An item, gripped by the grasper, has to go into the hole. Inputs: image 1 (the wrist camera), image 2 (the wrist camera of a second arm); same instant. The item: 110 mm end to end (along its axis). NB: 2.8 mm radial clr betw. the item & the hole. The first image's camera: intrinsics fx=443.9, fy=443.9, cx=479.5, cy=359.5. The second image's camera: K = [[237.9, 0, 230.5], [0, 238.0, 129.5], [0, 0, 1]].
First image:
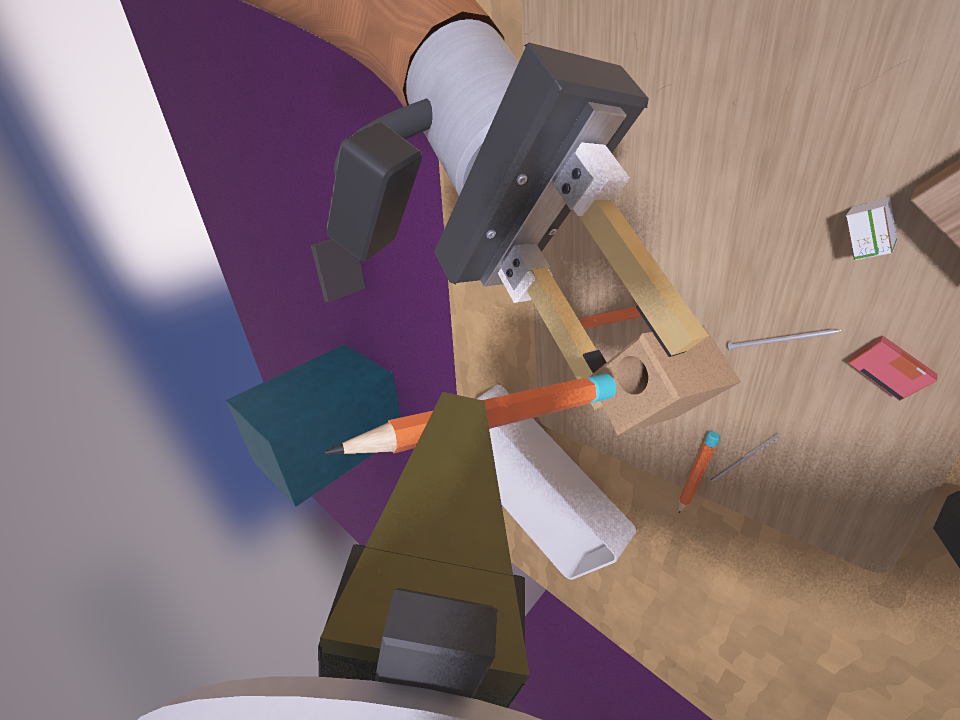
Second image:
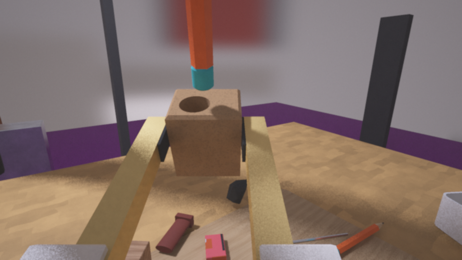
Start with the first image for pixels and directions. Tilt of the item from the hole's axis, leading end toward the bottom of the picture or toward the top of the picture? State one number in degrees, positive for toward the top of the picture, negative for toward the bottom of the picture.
+0.8
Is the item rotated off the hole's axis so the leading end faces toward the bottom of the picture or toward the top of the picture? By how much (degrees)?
Up, 0.8 degrees
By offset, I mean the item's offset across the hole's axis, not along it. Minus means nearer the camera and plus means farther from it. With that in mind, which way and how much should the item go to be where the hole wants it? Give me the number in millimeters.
-5 mm
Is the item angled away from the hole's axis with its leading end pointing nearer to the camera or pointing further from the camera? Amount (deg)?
Nearer, 0.8 degrees
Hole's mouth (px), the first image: (631, 375)
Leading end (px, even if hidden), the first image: (608, 385)
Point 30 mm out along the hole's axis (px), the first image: (576, 386)
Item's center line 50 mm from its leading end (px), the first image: (504, 410)
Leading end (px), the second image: (203, 86)
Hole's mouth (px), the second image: (194, 103)
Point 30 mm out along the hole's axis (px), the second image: (188, 44)
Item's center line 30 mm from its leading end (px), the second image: (199, 20)
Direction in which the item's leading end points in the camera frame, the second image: [-0.02, 0.79, 0.61]
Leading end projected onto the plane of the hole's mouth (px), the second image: (204, 103)
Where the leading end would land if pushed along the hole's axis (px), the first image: (624, 382)
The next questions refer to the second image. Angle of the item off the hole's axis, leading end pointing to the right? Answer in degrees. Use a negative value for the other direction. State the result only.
-1.1
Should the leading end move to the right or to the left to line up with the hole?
Left
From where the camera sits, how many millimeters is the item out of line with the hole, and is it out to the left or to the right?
5 mm, to the right
